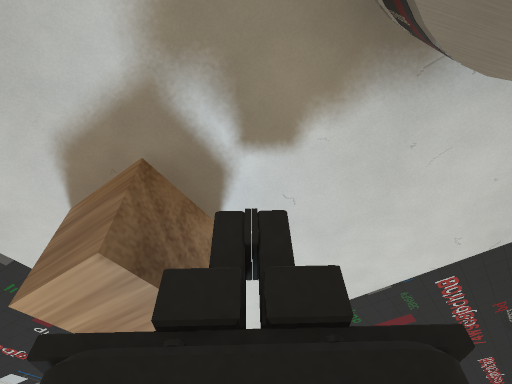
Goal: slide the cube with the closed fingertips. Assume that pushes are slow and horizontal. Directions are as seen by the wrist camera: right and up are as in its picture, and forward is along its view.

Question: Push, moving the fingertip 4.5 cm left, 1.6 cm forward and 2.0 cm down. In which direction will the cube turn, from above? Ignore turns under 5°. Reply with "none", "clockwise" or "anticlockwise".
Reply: clockwise

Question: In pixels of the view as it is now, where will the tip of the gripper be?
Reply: [144, 271]

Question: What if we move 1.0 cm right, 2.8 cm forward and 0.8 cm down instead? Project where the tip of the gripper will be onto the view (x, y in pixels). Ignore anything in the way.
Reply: [275, 237]

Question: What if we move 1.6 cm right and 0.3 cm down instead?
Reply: [296, 235]

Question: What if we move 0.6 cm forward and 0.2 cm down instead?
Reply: [251, 230]

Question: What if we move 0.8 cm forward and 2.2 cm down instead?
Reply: [251, 281]

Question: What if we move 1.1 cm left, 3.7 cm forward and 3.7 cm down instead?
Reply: [230, 294]

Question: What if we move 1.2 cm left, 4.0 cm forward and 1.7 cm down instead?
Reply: [228, 251]

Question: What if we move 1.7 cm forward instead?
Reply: [252, 222]
